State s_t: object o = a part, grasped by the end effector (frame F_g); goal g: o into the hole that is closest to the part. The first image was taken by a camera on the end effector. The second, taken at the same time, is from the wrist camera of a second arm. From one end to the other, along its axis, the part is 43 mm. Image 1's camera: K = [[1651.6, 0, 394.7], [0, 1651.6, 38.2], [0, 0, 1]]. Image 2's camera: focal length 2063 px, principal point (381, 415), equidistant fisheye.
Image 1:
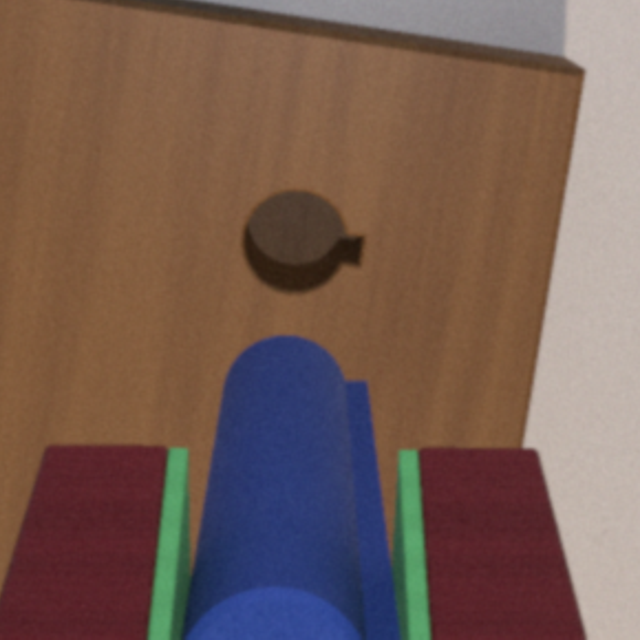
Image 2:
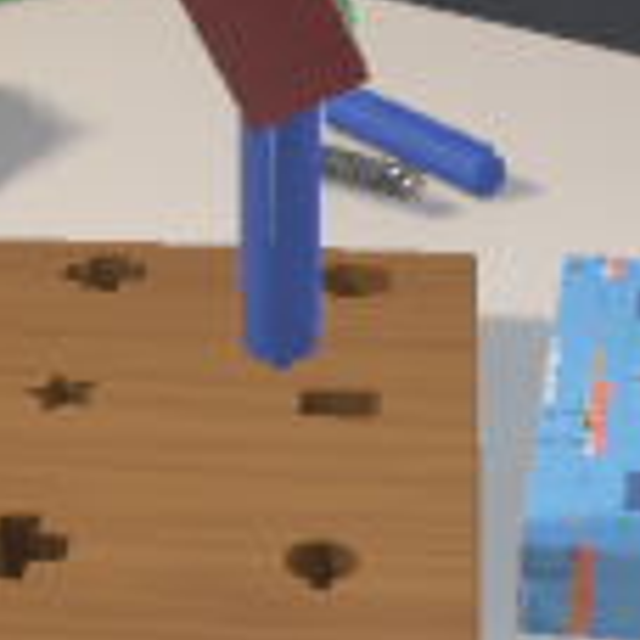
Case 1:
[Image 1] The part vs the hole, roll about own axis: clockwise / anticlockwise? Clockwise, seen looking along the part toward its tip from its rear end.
Anticlockwise
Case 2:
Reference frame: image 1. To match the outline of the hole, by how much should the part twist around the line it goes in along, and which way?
Clockwise, 8°.
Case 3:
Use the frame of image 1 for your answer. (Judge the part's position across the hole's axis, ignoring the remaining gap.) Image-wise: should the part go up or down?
Up
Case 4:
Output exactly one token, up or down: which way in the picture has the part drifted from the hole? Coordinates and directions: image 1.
down
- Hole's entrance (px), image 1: (295, 241)
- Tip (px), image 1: (284, 394)
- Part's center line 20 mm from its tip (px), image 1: (280, 496)
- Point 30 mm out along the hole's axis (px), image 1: (292, 331)
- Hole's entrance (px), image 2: (322, 559)
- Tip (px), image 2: (279, 346)
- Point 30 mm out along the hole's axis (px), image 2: (324, 333)
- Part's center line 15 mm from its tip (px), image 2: (279, 223)
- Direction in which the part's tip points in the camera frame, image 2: [-0.02, 0.87, 0.50]
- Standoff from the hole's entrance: 28.2 mm
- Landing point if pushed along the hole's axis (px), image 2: (280, 558)
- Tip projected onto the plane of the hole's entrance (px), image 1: (288, 298)
